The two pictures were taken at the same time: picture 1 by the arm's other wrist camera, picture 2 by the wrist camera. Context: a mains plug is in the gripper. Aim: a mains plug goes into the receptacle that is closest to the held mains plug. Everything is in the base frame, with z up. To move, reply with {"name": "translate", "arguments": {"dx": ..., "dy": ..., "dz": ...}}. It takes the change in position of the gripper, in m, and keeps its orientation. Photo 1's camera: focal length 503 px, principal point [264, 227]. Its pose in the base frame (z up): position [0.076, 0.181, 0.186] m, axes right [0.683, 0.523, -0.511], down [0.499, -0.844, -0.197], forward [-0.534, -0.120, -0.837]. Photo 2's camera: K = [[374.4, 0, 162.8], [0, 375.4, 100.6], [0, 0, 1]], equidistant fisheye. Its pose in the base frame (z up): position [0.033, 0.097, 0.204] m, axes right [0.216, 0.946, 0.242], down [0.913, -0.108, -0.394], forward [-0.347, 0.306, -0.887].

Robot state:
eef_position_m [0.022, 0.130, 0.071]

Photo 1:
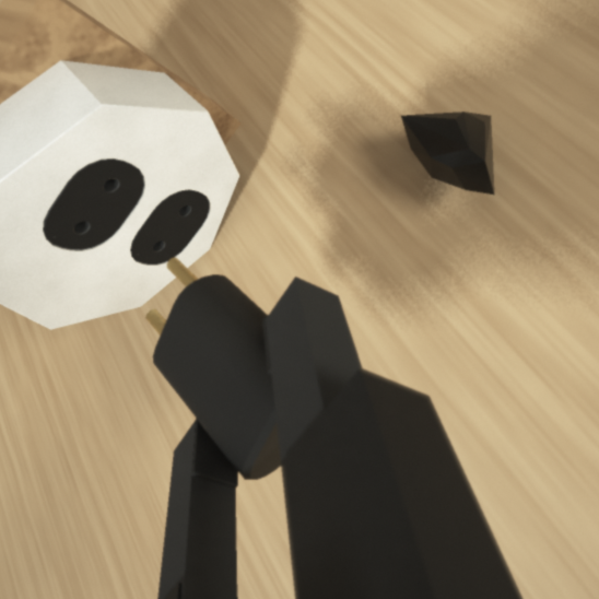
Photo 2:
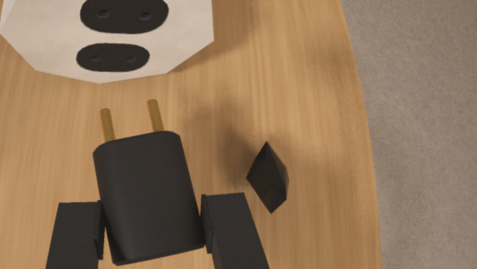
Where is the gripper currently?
[0.022, 0.130, 0.071]
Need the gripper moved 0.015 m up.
{"name": "translate", "arguments": {"dx": 0.000, "dy": 0.000, "dz": 0.015}}
